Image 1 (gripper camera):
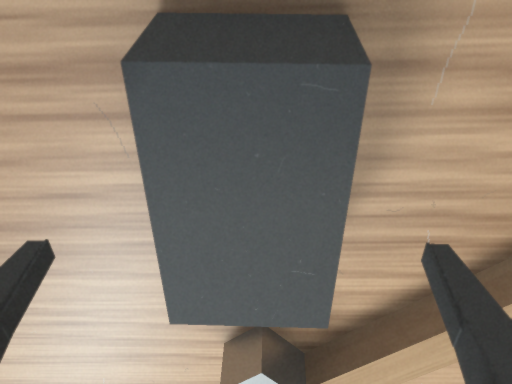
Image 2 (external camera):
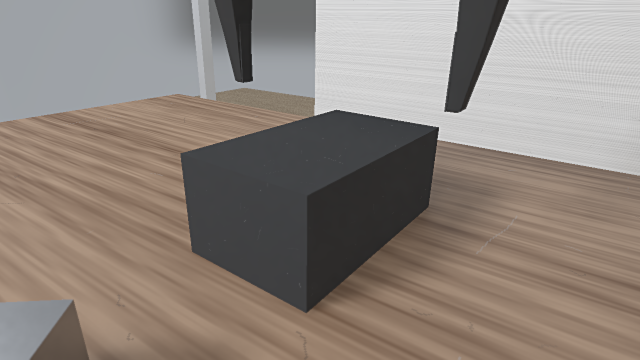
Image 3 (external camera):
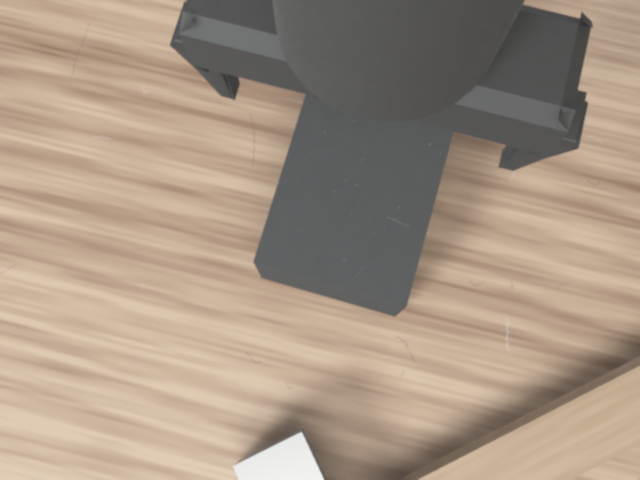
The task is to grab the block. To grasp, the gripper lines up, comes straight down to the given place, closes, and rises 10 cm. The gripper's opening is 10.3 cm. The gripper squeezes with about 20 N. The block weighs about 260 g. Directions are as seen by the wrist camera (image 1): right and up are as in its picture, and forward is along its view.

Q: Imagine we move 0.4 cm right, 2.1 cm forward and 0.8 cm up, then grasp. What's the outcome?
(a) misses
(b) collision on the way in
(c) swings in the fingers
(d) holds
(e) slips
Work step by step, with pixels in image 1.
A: Open fingertips: (94, 215) and (411, 217)
Their height above the table: 4.1 cm
Way in: clear.
The fingers overlap it by 0.3 cm from their tips.
Width at the pads: 6.1 cm
Once gripped, the pads press on it head-on.
Weight: about 260 g
Center of mass: (250, 184), 0.2 cm horizontally from the middle of where it's gripped
The pads can hold that.
Answer: d
